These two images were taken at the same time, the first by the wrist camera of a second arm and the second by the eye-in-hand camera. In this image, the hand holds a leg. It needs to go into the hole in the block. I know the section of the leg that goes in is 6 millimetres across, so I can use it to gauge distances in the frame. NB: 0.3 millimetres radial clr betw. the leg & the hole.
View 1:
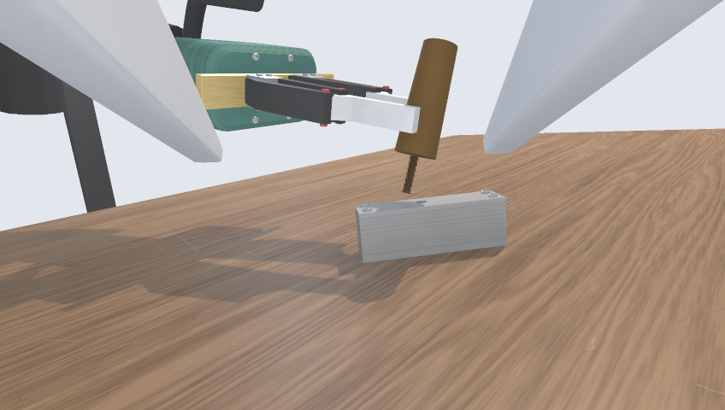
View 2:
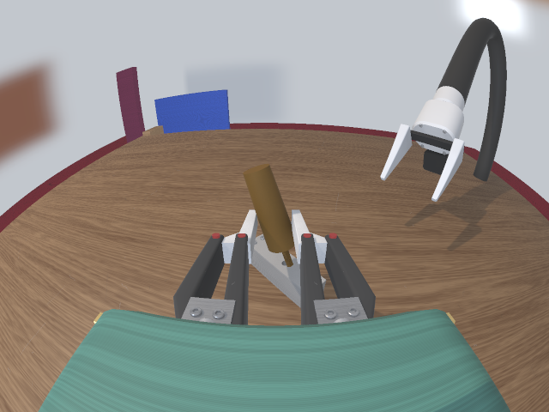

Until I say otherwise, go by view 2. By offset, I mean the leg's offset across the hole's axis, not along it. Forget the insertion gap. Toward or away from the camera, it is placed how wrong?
Too much toward the camera

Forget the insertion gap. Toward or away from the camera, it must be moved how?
Away from the camera

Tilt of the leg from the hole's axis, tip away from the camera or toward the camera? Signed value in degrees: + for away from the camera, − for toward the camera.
-9

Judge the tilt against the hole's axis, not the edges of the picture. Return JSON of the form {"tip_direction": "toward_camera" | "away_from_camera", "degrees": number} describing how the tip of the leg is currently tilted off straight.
{"tip_direction": "toward_camera", "degrees": 9}

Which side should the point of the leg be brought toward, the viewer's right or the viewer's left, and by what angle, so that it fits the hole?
The viewer's left, 18°

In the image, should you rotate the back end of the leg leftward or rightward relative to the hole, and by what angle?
Rightward, 18°
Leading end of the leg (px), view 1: (406, 193)
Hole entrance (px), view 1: (421, 201)
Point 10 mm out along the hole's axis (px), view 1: (420, 185)
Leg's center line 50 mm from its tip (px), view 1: (425, 109)
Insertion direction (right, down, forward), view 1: [0.09, 0.97, 0.22]
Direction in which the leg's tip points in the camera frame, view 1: [-0.22, 0.97, 0.07]
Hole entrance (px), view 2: (285, 263)
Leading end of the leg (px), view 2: (290, 265)
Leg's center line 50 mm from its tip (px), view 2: (272, 214)
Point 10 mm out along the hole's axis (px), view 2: (285, 255)
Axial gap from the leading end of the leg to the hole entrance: 5.8 mm
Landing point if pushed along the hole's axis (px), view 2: (289, 269)
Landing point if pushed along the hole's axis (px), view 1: (406, 202)
